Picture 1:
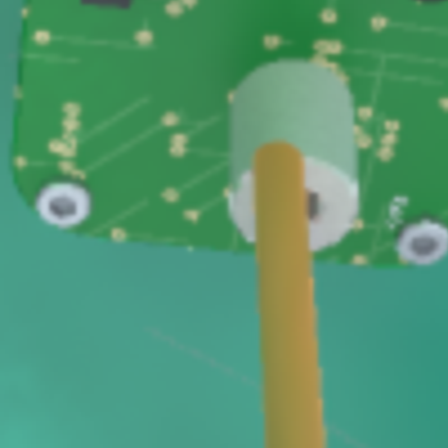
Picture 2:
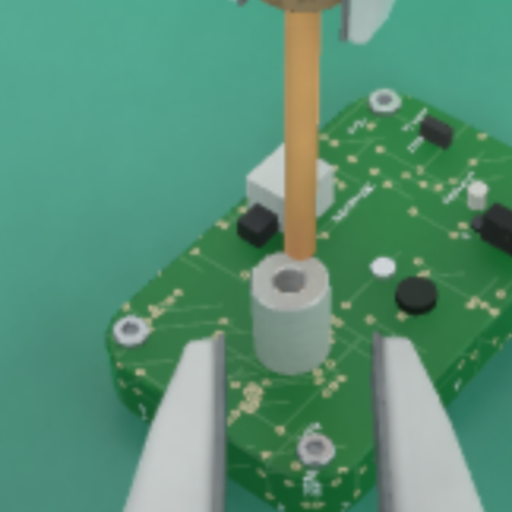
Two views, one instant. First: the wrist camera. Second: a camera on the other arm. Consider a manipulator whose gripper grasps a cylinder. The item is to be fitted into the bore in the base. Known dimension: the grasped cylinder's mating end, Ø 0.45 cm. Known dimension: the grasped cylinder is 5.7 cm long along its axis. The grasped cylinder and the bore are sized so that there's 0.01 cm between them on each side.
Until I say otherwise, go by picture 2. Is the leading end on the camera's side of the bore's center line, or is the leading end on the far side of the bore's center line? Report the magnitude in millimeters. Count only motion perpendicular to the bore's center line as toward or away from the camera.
Far side, 5.5 mm

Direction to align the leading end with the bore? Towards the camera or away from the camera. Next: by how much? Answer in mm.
Towards, 5.5 mm

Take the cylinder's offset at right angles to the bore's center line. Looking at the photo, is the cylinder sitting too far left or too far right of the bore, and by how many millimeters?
Too far right, 1.7 mm

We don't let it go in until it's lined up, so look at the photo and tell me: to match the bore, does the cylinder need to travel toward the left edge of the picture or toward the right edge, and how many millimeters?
Toward the left edge, 1.7 mm

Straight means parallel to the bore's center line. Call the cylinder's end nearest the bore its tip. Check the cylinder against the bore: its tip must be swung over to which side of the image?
Right

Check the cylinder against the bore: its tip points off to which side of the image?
Left
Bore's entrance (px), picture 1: (294, 208)
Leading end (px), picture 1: (277, 161)
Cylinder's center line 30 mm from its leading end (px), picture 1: (292, 404)
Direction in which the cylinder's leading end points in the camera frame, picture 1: [-0.04, -0.77, 0.64]
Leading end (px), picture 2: (300, 249)
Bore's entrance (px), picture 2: (289, 279)
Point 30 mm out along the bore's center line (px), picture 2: (281, 122)
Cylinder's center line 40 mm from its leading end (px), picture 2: (302, 29)
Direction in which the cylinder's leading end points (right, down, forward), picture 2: [-0.01, 0.61, 0.79]
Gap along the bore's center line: 0.2 mm
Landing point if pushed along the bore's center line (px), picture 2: (300, 250)
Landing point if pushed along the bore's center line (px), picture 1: (277, 160)

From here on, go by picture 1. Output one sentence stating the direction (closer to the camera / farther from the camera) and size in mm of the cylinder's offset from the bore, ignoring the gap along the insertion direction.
The cylinder is 5.6 mm closer to the camera.

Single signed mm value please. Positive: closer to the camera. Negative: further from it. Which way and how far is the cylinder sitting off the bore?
5.6
